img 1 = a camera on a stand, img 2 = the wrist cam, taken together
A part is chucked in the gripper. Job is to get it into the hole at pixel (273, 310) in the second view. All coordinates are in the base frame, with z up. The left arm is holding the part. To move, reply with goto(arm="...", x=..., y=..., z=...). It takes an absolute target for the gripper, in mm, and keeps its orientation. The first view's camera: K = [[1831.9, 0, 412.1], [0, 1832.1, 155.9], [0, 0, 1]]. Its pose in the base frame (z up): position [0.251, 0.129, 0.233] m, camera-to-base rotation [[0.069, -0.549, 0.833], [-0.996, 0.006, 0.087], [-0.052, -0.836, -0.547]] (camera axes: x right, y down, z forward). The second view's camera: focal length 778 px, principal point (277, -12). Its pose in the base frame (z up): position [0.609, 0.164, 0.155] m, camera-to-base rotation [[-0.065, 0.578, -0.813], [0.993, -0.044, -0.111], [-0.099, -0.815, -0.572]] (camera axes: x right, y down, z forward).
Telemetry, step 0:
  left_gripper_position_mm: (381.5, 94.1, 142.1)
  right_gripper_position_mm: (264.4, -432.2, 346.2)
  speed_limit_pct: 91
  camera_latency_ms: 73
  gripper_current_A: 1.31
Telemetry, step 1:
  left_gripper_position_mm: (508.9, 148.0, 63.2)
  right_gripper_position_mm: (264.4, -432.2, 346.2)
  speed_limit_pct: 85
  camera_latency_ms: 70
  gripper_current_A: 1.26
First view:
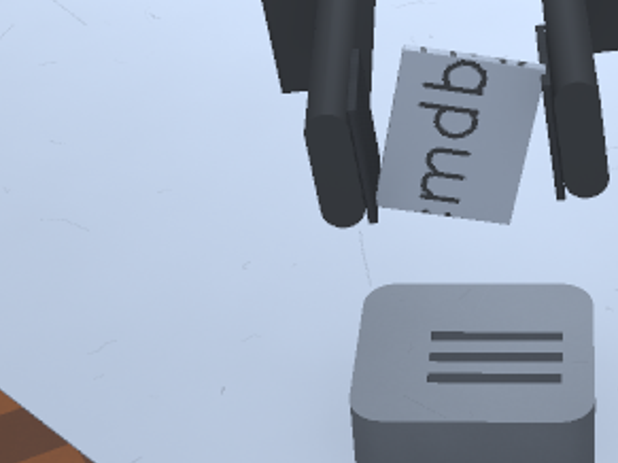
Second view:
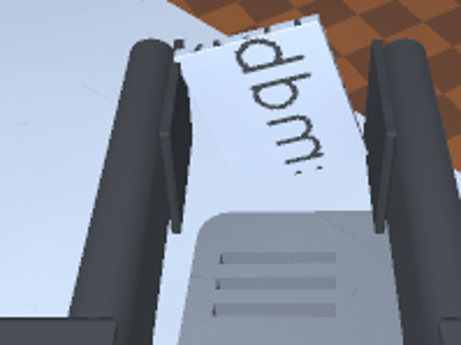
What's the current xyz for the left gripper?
(508.9, 148.0, 63.2)
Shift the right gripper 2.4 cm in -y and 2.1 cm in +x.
goto(arm="right", x=285.4, y=-456.2, z=346.2)
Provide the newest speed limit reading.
85%
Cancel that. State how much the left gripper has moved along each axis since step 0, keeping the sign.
(127.4, 53.9, -78.9)
